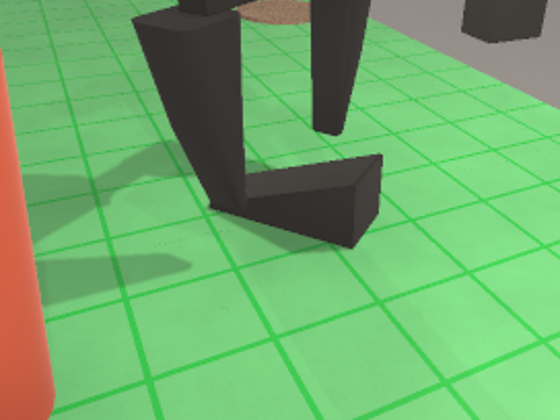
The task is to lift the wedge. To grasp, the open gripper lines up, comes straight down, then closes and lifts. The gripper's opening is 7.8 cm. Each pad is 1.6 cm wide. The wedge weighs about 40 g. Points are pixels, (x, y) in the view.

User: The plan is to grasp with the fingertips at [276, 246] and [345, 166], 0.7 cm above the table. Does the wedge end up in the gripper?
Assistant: Yes.
